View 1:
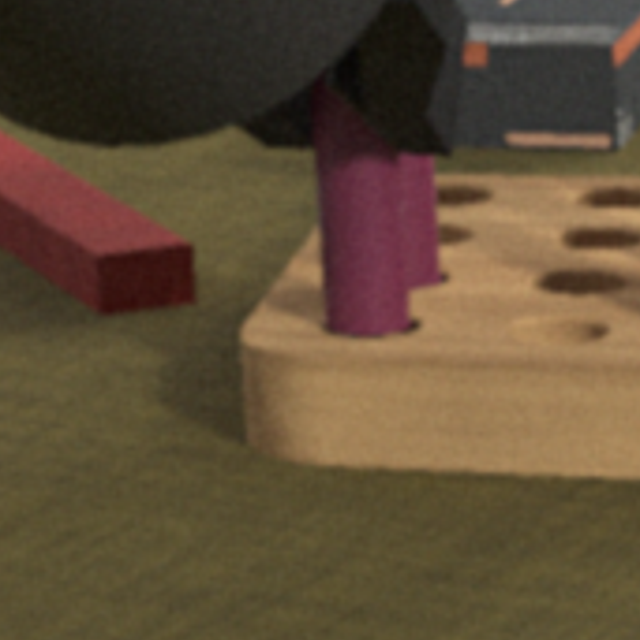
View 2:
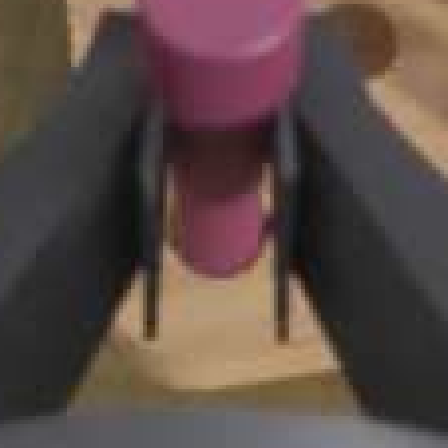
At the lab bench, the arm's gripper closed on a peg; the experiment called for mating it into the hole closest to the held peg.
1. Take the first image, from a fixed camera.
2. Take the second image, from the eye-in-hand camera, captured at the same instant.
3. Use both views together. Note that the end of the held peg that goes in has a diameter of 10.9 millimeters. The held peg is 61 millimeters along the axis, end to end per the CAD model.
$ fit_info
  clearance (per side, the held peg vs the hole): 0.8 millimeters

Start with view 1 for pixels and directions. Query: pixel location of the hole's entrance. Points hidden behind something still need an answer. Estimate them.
(370, 324)
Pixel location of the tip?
(367, 324)
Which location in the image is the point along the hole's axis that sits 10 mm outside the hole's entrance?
(365, 249)
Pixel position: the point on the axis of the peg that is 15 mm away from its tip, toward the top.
(360, 211)
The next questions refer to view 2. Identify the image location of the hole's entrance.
(218, 226)
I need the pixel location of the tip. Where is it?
(217, 231)
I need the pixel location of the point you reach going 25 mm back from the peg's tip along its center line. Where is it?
(218, 150)
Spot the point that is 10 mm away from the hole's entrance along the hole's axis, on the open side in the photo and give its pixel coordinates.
(218, 196)
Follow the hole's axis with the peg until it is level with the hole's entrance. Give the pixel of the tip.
(217, 231)
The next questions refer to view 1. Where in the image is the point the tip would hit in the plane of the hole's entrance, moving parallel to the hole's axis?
(367, 325)
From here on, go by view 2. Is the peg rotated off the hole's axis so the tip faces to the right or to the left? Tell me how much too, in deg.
right, 0.1 degrees
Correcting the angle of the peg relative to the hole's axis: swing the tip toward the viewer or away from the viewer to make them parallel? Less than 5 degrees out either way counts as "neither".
neither
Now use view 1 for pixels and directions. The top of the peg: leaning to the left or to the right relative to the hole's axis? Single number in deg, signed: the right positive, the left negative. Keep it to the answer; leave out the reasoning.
-0.1
